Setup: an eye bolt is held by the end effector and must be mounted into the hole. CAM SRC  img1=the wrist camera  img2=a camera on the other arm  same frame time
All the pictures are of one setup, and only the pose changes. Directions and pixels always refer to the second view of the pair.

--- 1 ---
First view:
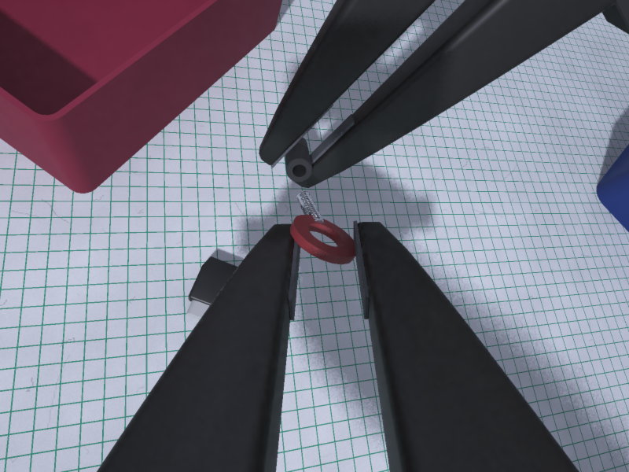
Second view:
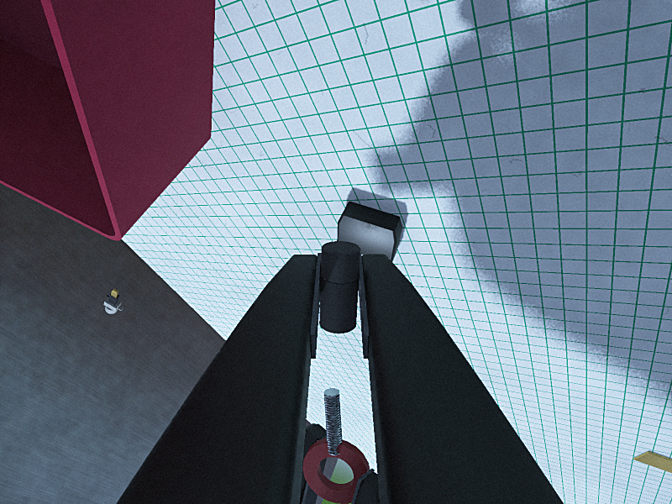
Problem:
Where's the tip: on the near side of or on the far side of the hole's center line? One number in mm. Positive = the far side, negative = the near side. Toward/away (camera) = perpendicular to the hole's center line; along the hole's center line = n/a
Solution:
-1.1

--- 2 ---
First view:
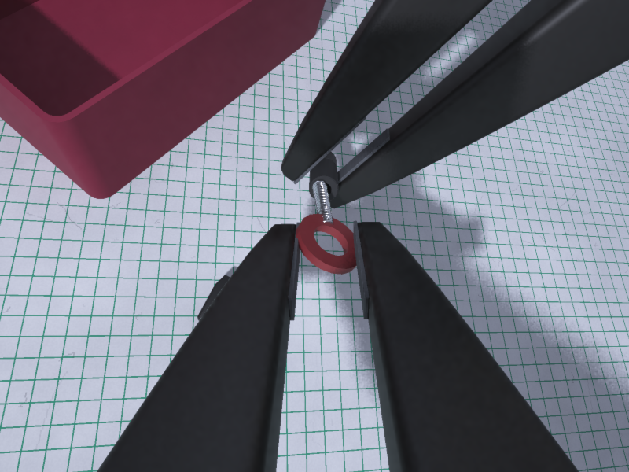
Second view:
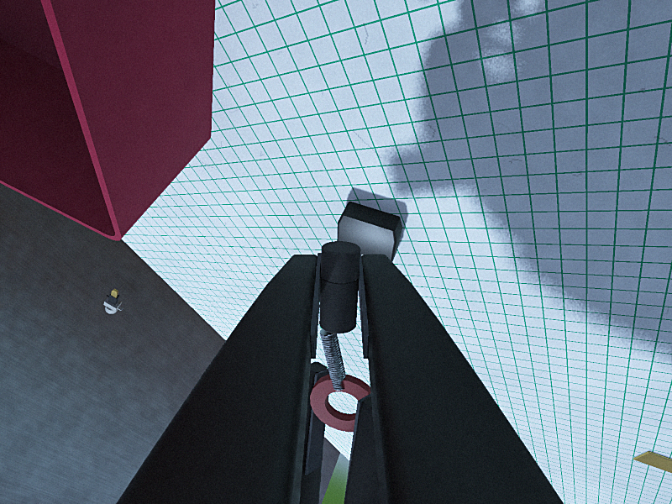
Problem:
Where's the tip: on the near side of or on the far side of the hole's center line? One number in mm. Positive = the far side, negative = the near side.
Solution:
-0.9

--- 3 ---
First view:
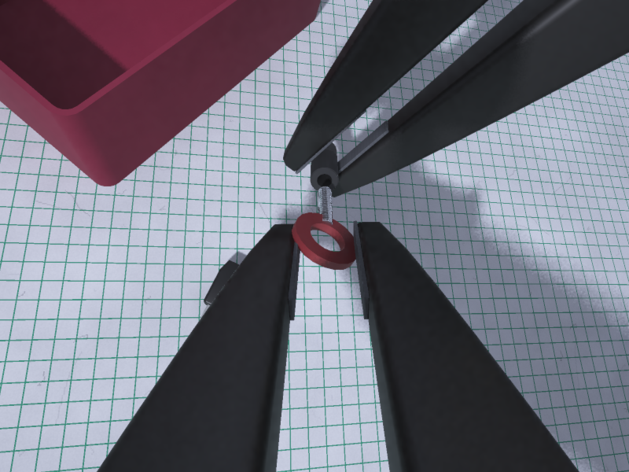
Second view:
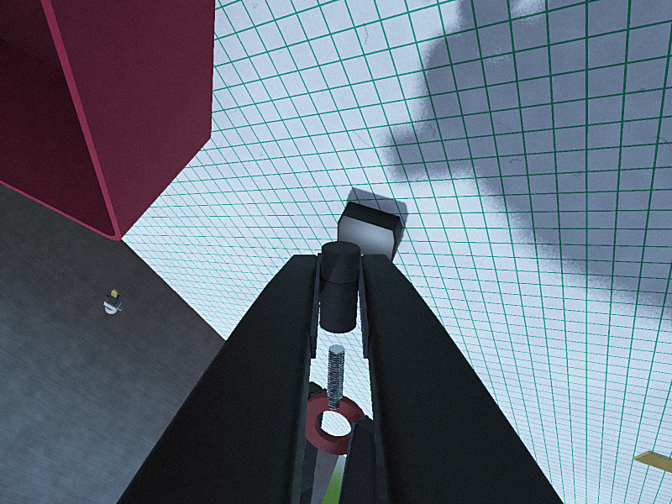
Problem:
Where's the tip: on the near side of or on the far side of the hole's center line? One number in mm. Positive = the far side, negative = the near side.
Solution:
0.0
